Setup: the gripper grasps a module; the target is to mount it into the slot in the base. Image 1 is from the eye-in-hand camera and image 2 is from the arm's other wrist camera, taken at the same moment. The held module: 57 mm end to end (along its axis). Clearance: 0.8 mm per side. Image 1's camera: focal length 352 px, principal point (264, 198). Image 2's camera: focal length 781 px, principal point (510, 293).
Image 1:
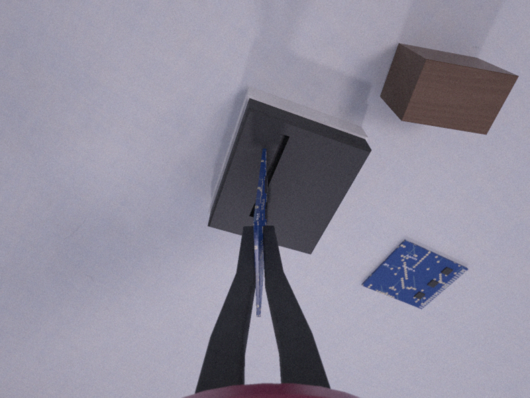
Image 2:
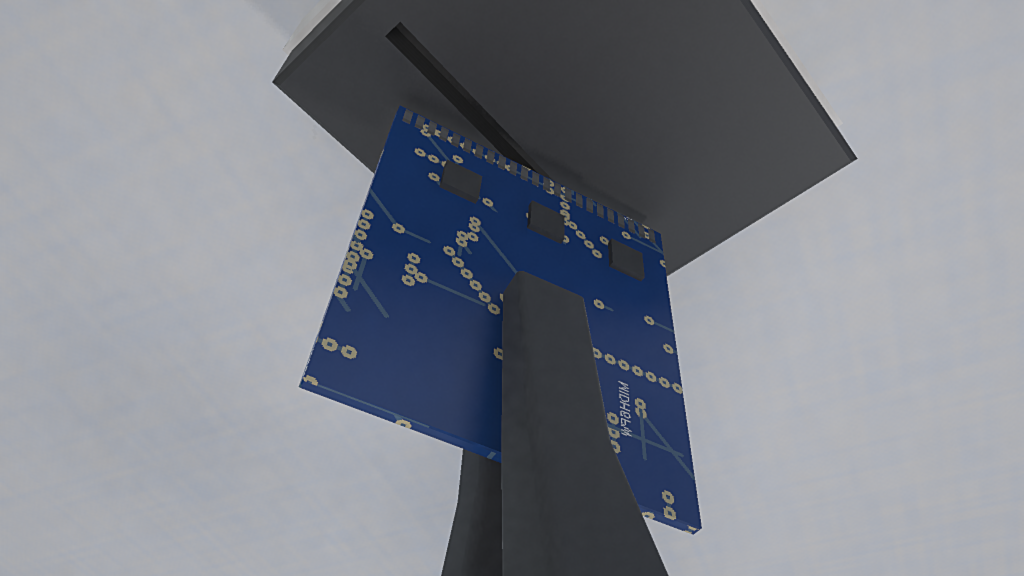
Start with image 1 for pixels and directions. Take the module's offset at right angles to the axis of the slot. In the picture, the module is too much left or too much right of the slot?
Too much left

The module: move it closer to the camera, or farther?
Closer

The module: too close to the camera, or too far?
Too far

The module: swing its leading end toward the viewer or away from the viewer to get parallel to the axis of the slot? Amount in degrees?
1 deg toward

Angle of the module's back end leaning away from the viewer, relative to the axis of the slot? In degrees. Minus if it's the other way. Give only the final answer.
-1

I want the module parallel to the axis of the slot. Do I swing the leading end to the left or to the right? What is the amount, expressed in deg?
3 deg left

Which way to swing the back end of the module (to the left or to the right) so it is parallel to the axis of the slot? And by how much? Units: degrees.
3 deg right

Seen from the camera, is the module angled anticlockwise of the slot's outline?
Yes

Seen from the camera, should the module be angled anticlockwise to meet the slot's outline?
No

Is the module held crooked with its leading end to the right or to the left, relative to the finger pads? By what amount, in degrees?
5 deg right
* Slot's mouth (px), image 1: (267, 179)
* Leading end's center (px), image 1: (264, 192)
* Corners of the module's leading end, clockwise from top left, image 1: (262, 149), (266, 149), (266, 229), (263, 229)
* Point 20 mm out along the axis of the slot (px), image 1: (268, 201)
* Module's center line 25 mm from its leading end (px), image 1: (262, 222)
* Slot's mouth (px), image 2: (505, 144)
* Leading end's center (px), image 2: (534, 175)
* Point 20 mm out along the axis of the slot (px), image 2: (501, 212)
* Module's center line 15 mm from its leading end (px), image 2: (530, 231)
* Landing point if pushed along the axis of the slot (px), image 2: (534, 168)
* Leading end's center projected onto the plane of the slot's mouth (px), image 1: (264, 189)

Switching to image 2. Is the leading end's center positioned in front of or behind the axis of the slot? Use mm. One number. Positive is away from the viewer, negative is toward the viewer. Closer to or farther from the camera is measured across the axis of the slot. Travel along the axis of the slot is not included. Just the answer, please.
4.2

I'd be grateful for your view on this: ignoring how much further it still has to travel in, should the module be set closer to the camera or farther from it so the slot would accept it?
closer

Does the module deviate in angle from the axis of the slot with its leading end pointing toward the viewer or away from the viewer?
Toward

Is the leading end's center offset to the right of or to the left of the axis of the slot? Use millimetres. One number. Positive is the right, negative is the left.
4.8

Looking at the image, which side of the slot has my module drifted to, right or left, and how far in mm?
Right, 4.8 mm
